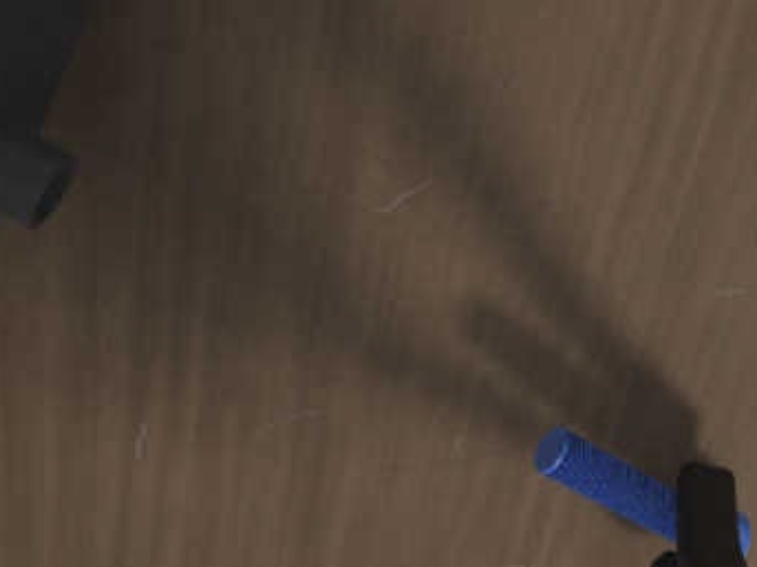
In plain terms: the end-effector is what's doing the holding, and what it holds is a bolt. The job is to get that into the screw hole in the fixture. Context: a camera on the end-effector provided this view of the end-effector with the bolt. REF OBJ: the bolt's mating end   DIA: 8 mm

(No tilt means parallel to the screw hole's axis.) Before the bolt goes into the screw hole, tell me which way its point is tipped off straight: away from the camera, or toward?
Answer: Toward
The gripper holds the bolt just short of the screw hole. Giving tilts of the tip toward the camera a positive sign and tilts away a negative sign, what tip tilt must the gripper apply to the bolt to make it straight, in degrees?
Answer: -14°
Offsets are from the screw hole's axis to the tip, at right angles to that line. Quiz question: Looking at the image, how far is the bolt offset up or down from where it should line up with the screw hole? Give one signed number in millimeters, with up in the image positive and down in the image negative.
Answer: +3.9 mm
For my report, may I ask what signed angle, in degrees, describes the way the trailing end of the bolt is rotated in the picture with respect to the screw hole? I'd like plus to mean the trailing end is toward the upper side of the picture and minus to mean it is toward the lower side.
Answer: +2°
